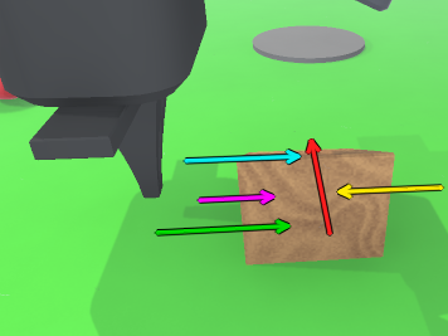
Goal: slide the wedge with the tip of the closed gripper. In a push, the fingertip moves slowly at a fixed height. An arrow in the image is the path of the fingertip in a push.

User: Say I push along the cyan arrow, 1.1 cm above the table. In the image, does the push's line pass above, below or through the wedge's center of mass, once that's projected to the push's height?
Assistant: Above it

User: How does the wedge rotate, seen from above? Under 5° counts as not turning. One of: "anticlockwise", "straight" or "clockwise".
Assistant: clockwise
